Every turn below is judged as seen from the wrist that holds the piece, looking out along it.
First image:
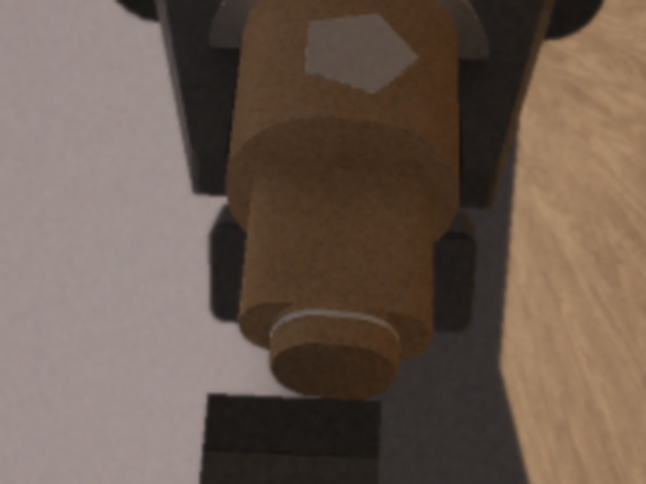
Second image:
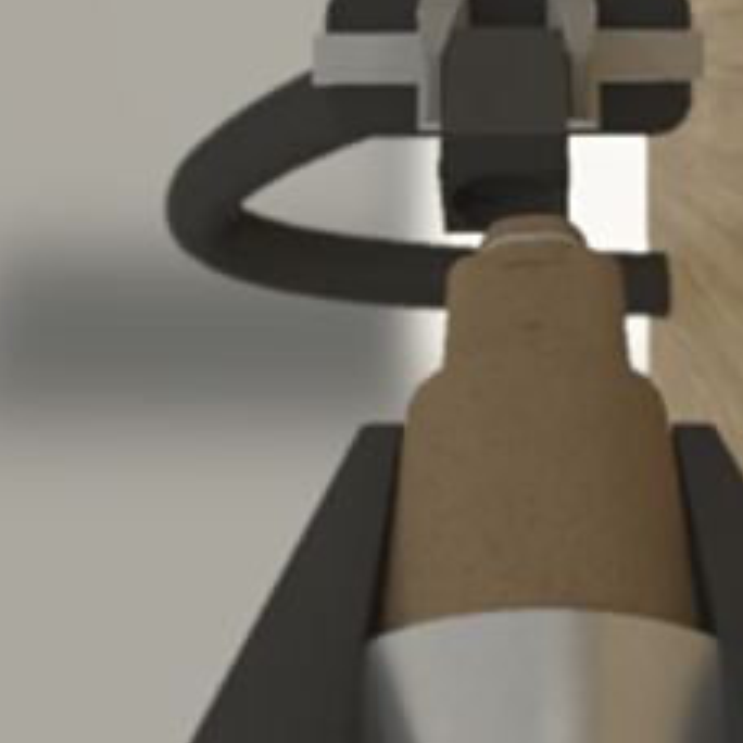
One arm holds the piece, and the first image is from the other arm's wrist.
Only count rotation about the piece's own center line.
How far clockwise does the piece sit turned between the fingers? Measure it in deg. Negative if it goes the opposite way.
-4
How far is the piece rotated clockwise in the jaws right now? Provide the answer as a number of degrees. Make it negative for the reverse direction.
-4
